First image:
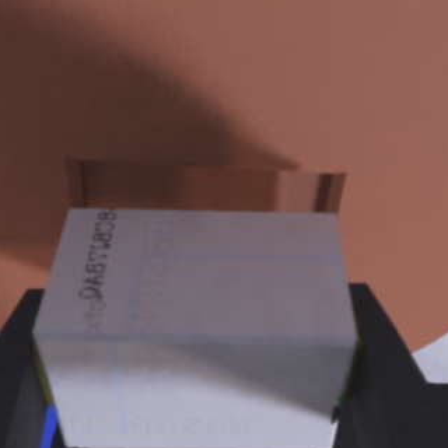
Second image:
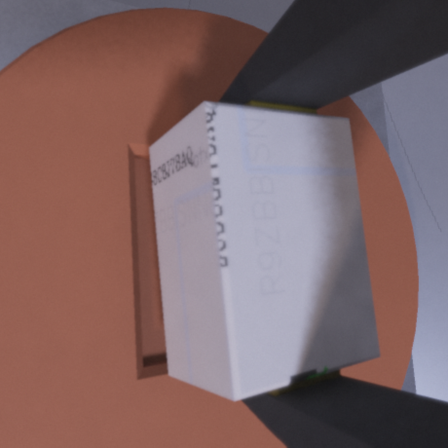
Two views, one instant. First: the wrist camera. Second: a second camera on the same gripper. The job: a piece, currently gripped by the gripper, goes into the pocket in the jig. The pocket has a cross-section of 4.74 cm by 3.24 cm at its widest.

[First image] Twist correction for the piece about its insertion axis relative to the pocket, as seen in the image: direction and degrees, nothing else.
clockwise 2.3°
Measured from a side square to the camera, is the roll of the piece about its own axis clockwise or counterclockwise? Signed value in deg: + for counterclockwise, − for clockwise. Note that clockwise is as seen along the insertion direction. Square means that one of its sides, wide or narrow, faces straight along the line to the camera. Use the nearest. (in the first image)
2.8
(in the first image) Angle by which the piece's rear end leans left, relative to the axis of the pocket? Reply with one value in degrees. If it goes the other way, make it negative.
0.0
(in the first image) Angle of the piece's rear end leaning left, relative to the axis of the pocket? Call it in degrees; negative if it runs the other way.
0.0
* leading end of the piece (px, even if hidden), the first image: [203, 269]
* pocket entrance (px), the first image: [203, 237]
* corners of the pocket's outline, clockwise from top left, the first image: [76, 166], [334, 180], [310, 297], [91, 287]
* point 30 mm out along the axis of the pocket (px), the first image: [196, 361]
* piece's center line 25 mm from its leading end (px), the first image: [197, 381]
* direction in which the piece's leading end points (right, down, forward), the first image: [0.01, -0.66, 0.75]
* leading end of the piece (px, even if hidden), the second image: [225, 252]
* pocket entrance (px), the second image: [208, 254]
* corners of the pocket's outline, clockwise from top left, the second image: [136, 152], [258, 162], [272, 345], [146, 368]
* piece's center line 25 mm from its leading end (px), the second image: [290, 241]
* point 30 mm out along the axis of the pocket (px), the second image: [278, 241]
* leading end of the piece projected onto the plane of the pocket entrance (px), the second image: [208, 255]
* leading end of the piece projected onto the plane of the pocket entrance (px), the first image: [205, 238]
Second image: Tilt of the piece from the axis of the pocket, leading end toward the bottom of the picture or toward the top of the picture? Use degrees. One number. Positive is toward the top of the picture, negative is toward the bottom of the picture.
0.0
